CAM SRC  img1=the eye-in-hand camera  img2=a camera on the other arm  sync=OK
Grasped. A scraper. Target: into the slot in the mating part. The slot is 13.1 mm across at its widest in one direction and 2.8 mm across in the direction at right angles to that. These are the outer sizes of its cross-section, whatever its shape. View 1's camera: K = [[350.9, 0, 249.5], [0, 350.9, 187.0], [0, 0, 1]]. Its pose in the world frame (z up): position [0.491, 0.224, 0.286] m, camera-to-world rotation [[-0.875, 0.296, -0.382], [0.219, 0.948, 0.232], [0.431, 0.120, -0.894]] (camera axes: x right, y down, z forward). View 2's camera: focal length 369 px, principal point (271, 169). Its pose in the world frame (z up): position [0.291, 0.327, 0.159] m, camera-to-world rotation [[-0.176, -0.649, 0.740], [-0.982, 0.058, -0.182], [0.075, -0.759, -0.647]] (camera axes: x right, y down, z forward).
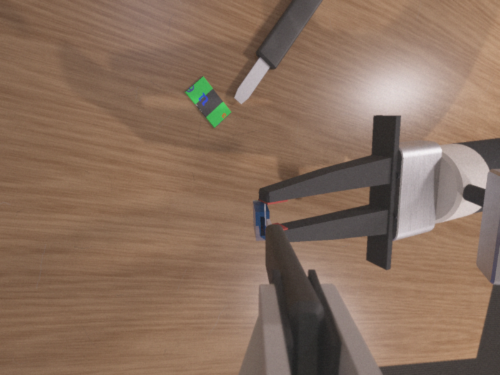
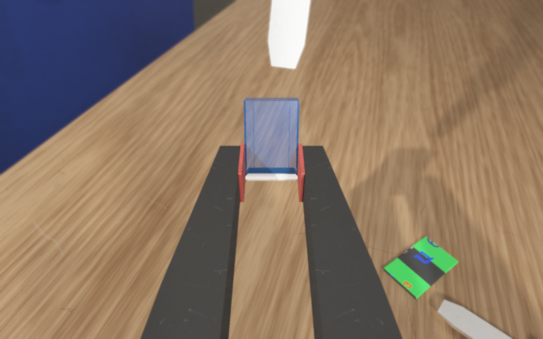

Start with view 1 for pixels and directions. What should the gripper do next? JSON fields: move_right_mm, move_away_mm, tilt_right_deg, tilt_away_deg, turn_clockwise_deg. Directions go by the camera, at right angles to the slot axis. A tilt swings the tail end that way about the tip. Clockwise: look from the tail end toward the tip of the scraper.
{"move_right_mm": -2.6, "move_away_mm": 3.5, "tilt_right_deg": 0, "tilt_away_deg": 7, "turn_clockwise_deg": -1}
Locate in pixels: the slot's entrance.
(262, 226)
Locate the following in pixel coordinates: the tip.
(267, 226)
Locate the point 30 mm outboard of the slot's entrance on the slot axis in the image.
(267, 244)
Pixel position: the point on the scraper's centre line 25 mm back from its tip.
(270, 236)
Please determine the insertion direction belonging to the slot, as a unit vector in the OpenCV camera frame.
[-0.05, -0.23, 0.97]
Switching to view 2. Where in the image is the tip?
(283, 67)
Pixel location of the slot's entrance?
(271, 99)
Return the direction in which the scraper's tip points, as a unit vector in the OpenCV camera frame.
[-0.11, 0.95, 0.28]
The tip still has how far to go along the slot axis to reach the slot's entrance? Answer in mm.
11.2 mm
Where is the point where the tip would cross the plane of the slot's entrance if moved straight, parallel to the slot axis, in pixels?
(282, 99)
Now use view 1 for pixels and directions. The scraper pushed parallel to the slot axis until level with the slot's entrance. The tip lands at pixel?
(265, 220)
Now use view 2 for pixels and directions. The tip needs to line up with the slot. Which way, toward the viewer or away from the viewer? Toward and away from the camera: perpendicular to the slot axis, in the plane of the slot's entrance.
Away
